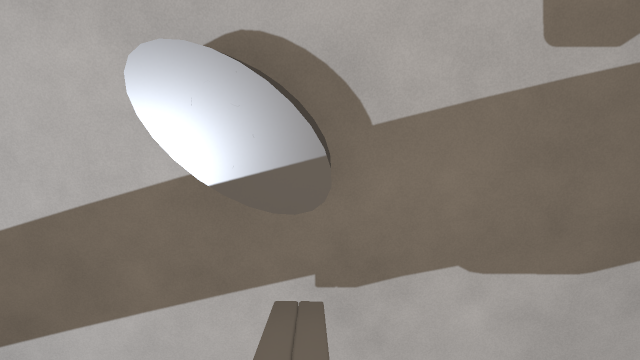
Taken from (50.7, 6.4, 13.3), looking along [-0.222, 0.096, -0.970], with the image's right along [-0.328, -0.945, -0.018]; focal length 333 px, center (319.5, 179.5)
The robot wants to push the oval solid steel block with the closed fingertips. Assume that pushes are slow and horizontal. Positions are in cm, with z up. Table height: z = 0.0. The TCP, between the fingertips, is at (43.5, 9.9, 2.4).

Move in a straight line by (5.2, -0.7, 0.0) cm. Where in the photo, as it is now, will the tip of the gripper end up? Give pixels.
(264, 184)

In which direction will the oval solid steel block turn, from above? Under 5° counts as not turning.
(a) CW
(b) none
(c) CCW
c
